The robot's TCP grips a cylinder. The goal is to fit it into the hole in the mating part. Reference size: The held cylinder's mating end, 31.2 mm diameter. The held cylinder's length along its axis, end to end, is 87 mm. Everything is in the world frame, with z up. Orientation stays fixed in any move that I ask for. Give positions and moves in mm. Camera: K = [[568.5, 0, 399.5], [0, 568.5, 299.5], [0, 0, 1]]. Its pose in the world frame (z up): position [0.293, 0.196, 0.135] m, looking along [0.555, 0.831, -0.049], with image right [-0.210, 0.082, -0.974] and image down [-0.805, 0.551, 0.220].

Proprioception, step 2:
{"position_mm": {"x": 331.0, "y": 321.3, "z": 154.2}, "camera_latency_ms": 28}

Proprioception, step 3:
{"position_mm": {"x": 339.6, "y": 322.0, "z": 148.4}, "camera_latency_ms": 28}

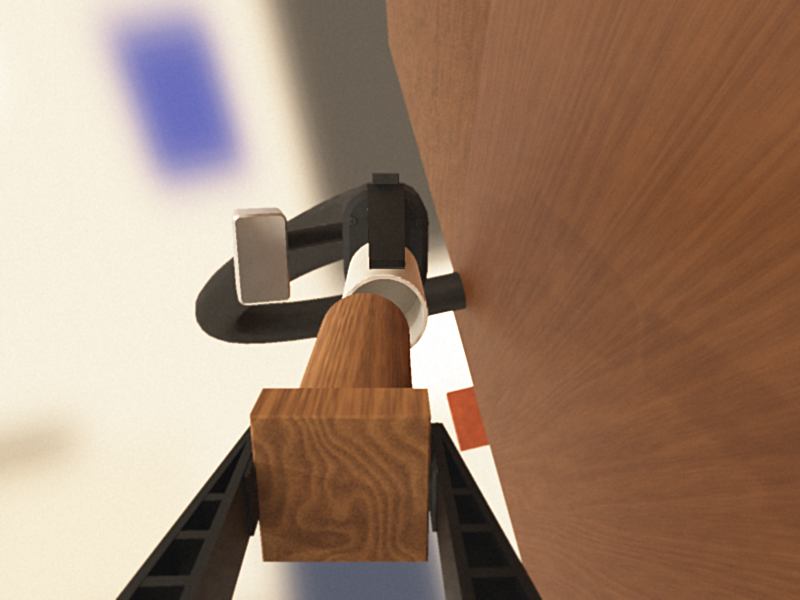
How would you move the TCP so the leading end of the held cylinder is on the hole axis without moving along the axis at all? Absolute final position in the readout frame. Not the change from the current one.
{"x": 336.8, "y": 324.7, "z": 142.4}
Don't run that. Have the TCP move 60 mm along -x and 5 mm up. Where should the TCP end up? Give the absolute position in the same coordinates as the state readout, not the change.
{"x": 279.6, "y": 322.0, "z": 153.4}
